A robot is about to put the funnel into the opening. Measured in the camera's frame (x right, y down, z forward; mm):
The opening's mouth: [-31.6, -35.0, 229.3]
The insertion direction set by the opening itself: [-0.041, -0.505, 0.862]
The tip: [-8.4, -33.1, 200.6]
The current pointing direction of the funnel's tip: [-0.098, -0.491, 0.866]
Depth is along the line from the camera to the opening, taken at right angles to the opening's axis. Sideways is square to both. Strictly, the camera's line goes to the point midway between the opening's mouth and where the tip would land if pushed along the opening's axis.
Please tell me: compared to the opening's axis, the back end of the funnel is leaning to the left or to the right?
Right

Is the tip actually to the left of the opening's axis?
No

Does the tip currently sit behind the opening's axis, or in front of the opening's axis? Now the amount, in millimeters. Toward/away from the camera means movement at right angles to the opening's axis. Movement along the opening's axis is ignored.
In front, 15.9 mm

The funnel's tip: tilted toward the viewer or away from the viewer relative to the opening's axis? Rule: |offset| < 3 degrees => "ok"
ok
